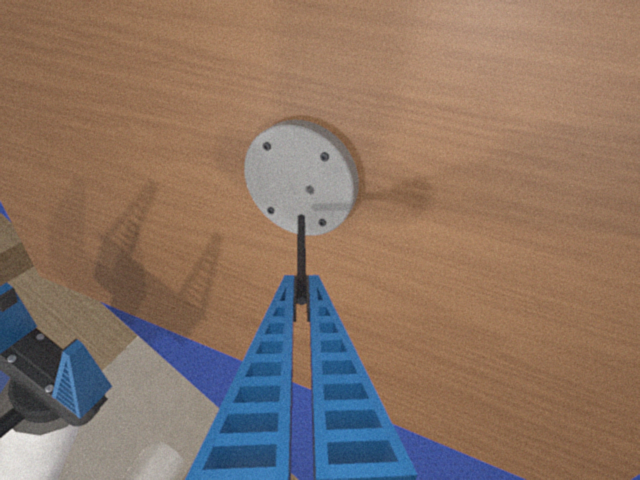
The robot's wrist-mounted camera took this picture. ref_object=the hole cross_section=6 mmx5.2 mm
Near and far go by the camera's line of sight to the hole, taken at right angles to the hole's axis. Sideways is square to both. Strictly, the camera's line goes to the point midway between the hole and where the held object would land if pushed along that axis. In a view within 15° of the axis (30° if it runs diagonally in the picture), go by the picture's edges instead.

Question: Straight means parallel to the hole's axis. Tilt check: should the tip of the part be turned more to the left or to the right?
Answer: right
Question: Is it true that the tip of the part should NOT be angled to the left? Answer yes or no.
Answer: yes
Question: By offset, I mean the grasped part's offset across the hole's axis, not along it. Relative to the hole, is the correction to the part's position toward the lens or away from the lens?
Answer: Toward the lens
